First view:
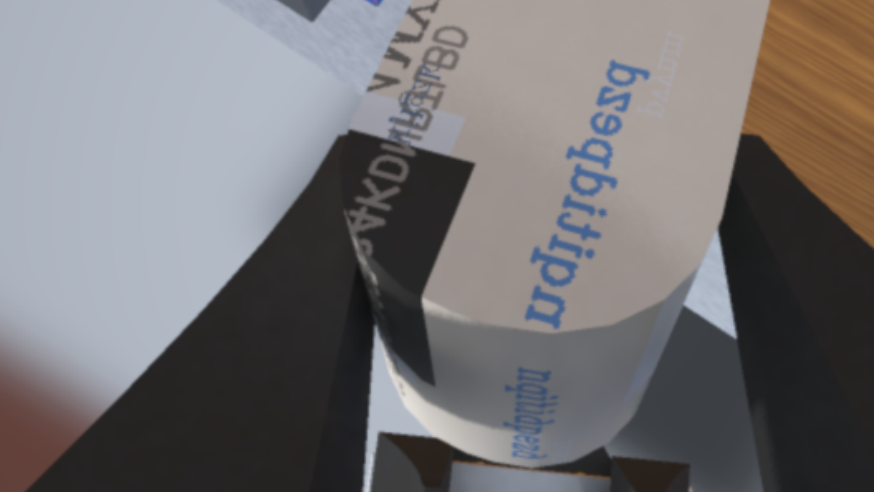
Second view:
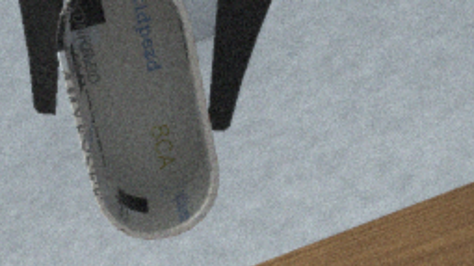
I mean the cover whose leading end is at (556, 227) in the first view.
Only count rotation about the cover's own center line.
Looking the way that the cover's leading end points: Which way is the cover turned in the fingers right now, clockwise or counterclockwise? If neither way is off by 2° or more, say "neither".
Clockwise
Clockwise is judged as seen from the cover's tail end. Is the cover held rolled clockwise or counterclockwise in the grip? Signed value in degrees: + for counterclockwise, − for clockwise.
-19
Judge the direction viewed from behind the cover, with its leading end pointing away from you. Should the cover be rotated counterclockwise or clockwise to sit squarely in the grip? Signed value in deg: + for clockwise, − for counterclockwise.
-19
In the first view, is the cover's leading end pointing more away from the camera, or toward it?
Away
